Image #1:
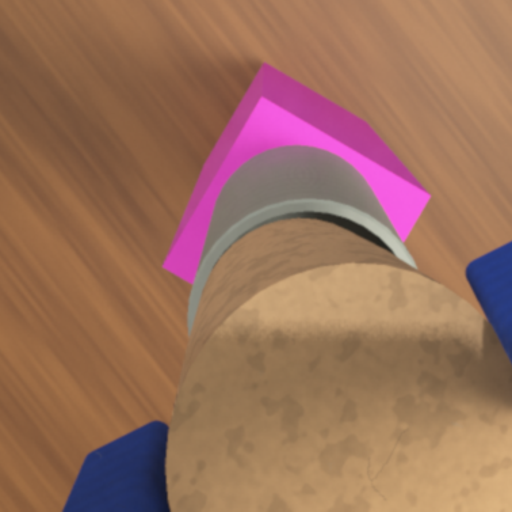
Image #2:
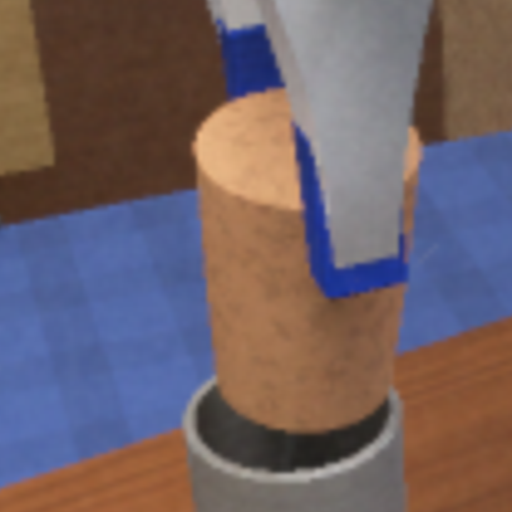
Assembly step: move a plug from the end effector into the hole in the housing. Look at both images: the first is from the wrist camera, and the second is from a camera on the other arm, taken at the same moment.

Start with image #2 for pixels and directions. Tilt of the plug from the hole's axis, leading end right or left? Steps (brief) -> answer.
Leading end at [304, 373]
20 mm back along its center line: [306, 267]
If it were straight, that would be at [294, 260]
The difference has a component of 10.9 px right
At about 6.99 px/mm, that's 10.9 / 6.99 = 1.6 mm
Its tail end leans asin(1.6 / 20) = 5° that way, so its leading end points left
=> Left

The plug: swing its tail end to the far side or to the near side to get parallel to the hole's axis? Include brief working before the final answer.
If it were straight, the plug would be seen about 55° from end-on
It's seen about 50° from end-on
Its tail end leans 55 - 50 = 5° to the near side, so its leading end points to the far side
=> Far side

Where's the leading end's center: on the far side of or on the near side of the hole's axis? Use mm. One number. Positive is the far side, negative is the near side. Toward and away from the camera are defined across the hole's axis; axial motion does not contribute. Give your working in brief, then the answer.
Image #2: leading end at [304, 373], hole at [291, 411]
Image #1: leading end at [299, 322], hole at [308, 320]
Let g be the gap along the axis, d the offset away from image #2's camera, and s the offset to the right in image #2
s ≈ 2.4 mm
In image #2 it looks 5.7 mm out along the axis: 0.81 g + 0.59 d = 5.7
In image #1 it looks -1.2 mm across the axis (right is positive): -0.99 d - 0.12 s = -1.2
Solving: g = 6.4 mm, d = 0.9 mm
=> 0.9
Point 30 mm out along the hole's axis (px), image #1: [322, 429]
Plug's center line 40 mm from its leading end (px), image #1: [353, 451]
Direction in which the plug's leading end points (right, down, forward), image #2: [0.03, 0.75, 0.66]
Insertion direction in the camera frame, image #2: [0.10, 0.81, 0.58]
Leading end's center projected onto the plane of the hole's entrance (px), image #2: [307, 407]
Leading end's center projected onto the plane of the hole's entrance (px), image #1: [297, 305]

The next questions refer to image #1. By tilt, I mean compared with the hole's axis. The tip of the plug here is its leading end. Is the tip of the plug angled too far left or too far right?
Too far left

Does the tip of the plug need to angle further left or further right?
Further right

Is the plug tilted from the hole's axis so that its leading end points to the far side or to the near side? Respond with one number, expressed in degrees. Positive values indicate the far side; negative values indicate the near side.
5

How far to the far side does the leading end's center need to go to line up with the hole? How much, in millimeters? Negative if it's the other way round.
2.2

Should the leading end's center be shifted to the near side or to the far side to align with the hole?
Far side
